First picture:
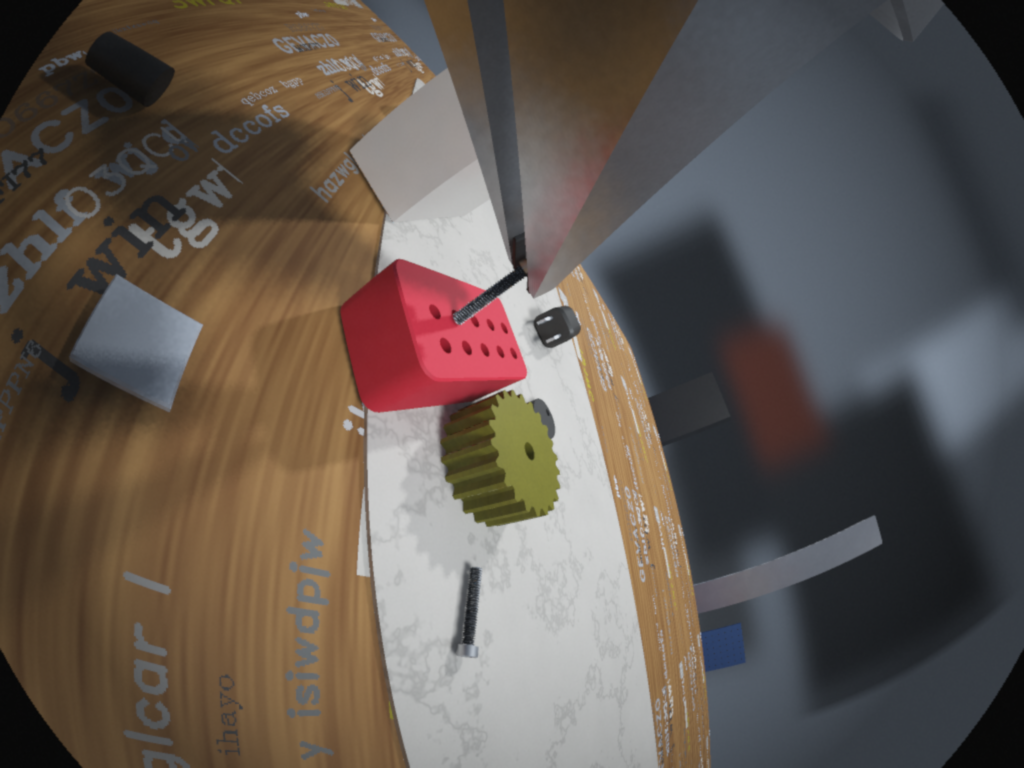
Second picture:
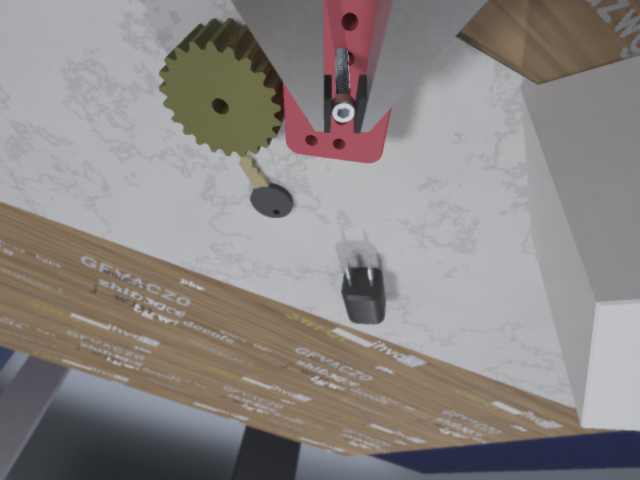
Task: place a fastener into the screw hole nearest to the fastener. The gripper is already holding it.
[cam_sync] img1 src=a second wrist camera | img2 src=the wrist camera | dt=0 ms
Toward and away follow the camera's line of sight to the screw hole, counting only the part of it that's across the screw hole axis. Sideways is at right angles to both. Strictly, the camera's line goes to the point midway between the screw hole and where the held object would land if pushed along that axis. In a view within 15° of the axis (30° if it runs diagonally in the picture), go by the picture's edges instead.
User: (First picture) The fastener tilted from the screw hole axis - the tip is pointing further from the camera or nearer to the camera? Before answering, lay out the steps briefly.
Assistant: If it were straight, the fastener would be seen about 62° from end-on
It's seen about 69° from end-on
Its rear end leans 69 - 62 = 7° further from the camera, so its tip points nearer to the camera
=> Nearer
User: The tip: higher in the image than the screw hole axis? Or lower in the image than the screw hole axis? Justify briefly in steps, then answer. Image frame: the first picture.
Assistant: Tip at (456,320), screw hole at (456,316)
Gap along the axis ≈ 0.4 mm
Pushed straight in, it lands at (455,320)
Its miss has a component of 2.9 px toward the bottom of the picture
Scale that way ≈ 3.39 px/mm
Offset = 2.9 / 3.39 = 0.9 mm
=> Lower
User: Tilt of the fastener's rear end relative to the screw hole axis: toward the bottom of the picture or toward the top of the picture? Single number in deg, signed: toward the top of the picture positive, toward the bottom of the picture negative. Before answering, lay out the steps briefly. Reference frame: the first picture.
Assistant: Tip at (456,320)
20 mm back along its center line: (511,279)
If it were straight, that would be at (513,287)
The difference has a component of 8.2 px toward the top of the picture
At about 3.66 px/mm, that's 8.2 / 3.66 = 2.2 mm
Its rear end leans asin(2.2 / 20) = 6° that way, so its tip points toward the bottom of the picture
=> 6
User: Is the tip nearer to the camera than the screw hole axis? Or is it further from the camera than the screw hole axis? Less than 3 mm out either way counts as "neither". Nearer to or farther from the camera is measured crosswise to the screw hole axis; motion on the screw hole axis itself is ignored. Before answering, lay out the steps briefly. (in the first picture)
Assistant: The first picture: tip at (456,320), screw hole at (456,316)
The second picture: tip at (341,53), screw hole at (346,59)
Let g be the gap along the axis, d the offset away from the first picture's camera, and s the offset downward in the first picture
s ≈ 0.8 mm
In the first picture it looks -0.5 mm out along the axis: 0.88 g + 0.47 d = -0.5
In the second picture it looks -1.8 mm across the axis (right is positive): 0.56 d - 0.83 s = -1.8
Solving: g = 0.5 mm, d = -2.0 mm
=> neither
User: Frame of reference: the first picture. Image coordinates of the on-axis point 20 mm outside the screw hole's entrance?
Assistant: (512,284)
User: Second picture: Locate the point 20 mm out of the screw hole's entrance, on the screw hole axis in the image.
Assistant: (337,92)
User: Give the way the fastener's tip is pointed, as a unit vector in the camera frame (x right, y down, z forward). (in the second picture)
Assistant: [0.01, -0.81, 0.59]
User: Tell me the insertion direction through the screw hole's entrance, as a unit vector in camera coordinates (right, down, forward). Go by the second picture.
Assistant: [0.16, -0.75, 0.64]
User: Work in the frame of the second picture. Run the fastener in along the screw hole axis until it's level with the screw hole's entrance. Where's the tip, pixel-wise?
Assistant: (341,53)
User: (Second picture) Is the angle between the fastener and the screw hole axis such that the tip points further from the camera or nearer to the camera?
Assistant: Nearer
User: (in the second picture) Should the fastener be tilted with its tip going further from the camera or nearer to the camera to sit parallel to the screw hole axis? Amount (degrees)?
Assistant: Further, 2°
